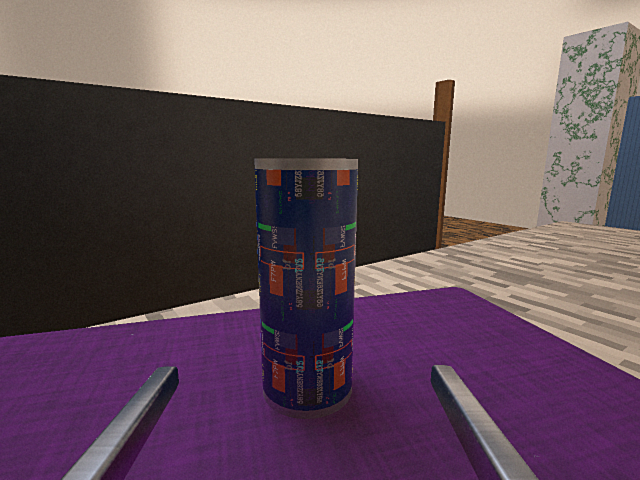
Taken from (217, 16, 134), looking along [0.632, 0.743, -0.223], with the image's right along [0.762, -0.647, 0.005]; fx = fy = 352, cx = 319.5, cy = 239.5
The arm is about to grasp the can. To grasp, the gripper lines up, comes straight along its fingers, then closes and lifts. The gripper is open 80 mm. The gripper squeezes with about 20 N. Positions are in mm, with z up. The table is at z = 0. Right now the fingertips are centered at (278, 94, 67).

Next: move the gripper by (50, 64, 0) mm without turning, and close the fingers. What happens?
It's held firmly, and lifts cleanly.

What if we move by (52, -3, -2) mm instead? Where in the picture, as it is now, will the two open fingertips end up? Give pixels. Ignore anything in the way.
(312, 333) and (509, 333)

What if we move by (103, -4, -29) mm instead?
(390, 352) and (546, 352)
